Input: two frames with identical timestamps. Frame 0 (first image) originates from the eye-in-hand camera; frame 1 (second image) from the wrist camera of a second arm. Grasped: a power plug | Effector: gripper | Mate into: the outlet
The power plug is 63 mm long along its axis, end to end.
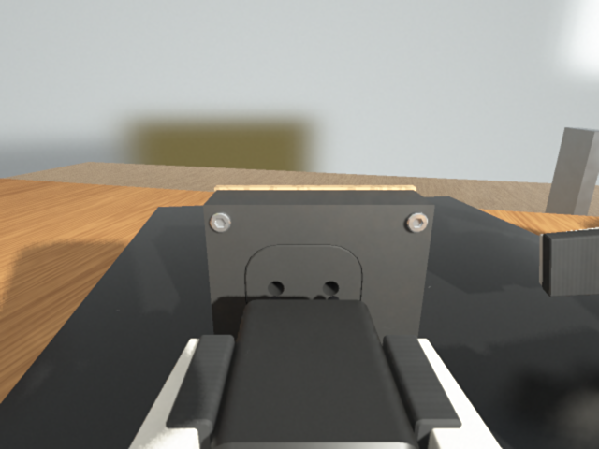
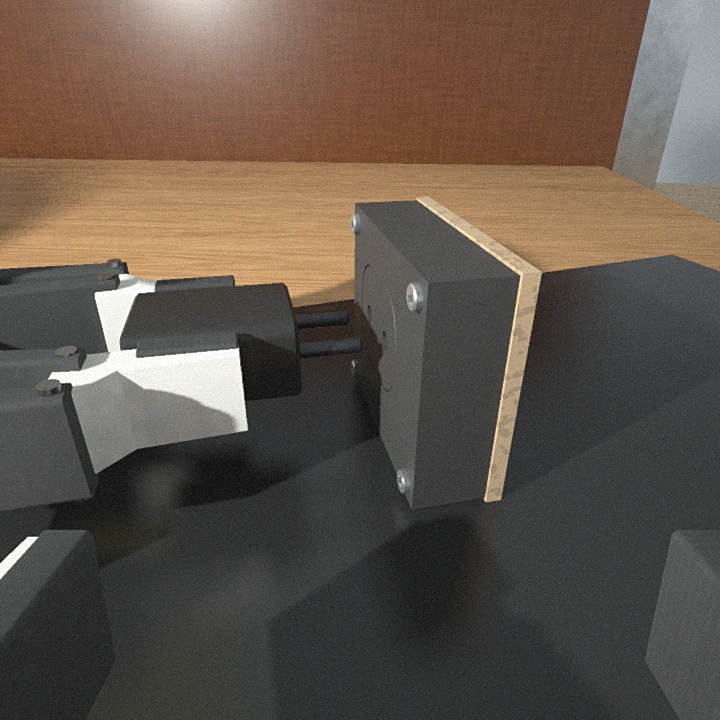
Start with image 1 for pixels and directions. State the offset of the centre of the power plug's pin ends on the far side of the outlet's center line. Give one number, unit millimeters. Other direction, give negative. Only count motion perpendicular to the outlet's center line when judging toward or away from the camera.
0.6

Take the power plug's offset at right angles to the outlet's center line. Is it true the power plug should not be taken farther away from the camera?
Yes
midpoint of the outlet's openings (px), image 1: (303,288)
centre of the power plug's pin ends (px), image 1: (304,300)
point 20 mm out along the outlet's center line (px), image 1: (305,321)
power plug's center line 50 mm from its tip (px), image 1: (310,434)
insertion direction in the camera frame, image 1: [0.00, -0.31, 0.95]
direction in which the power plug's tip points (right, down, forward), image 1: [0.00, -0.31, 0.95]
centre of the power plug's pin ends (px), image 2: (354,330)
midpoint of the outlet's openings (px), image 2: (376,326)
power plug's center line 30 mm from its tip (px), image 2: (253,339)
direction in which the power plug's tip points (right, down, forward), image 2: [0.98, -0.10, 0.19]
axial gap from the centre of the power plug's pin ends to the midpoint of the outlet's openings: 7.1 mm
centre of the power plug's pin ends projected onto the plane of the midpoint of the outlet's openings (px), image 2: (376,328)
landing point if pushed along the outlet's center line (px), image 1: (303,290)
